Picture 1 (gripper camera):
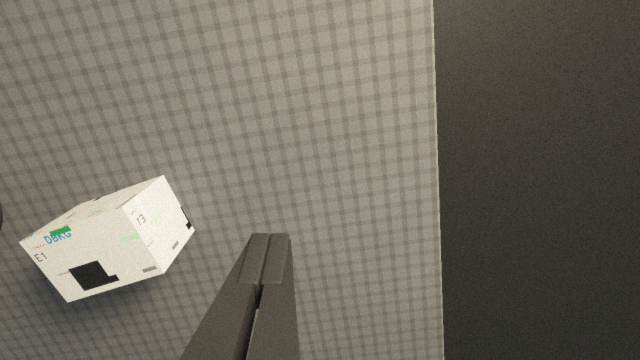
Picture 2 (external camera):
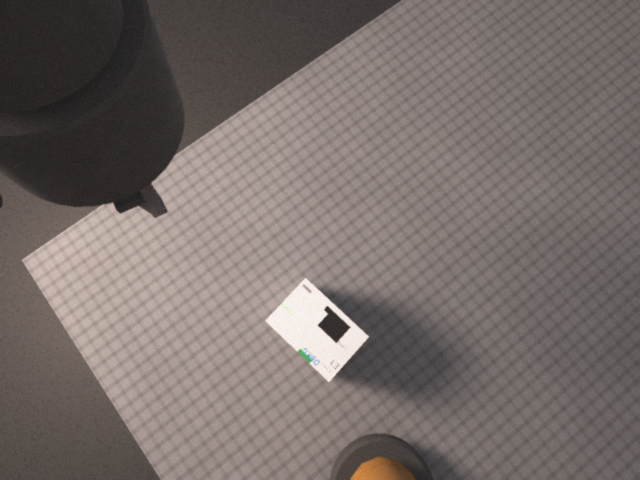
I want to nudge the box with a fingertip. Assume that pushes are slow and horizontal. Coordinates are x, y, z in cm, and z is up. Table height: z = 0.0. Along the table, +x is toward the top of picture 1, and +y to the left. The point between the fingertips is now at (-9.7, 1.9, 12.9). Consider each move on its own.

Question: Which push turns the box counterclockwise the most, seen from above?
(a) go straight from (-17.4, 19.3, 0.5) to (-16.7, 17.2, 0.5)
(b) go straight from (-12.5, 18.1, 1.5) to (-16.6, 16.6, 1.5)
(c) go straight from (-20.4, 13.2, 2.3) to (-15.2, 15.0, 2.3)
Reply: (b)
